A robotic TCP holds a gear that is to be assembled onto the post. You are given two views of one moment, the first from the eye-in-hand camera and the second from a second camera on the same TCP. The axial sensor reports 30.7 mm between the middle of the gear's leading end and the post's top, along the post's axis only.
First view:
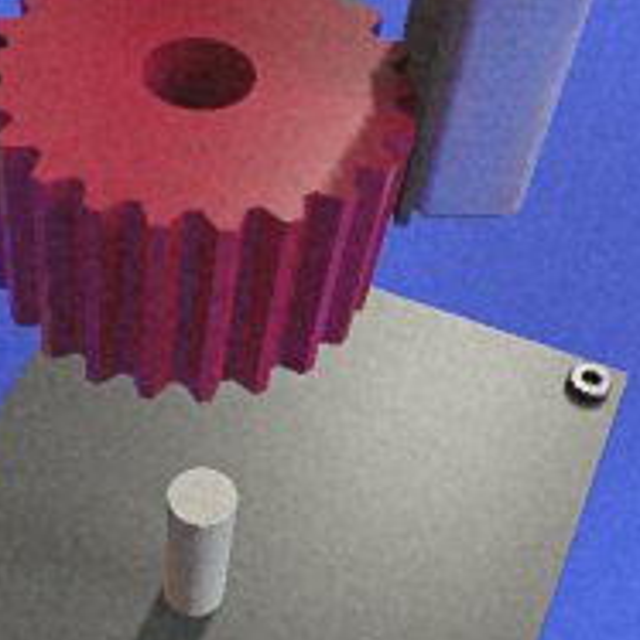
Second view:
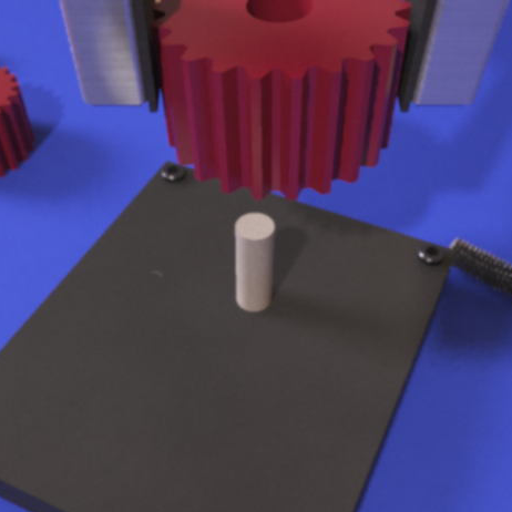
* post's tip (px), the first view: (202, 496)
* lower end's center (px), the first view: (182, 256)
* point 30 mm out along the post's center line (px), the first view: (219, 325)
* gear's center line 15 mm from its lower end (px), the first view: (193, 128)
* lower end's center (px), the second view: (278, 125)
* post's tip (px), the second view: (255, 226)
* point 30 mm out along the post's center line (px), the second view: (257, 100)
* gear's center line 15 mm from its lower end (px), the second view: (279, 41)
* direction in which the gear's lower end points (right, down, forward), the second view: [0.03, 0.60, 0.80]
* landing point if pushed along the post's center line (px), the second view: (272, 254)
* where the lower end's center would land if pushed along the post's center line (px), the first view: (172, 439)
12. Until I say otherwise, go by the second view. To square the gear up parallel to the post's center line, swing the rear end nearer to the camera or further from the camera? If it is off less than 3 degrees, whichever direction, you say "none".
none
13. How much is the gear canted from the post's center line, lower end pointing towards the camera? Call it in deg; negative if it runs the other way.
-1
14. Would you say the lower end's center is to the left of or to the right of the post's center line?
right
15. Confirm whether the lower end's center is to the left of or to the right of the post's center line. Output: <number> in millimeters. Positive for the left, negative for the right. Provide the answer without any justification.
-4
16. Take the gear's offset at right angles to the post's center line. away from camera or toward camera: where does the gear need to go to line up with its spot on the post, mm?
away from camera, 8 mm
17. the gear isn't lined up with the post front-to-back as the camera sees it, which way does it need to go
back, away from the camera
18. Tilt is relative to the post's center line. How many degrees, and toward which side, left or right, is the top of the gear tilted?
2 degrees, left
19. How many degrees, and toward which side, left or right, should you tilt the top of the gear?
2 degrees, right
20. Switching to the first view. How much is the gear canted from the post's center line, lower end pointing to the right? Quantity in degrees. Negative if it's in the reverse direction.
-2
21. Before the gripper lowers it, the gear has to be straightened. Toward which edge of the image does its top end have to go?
Left
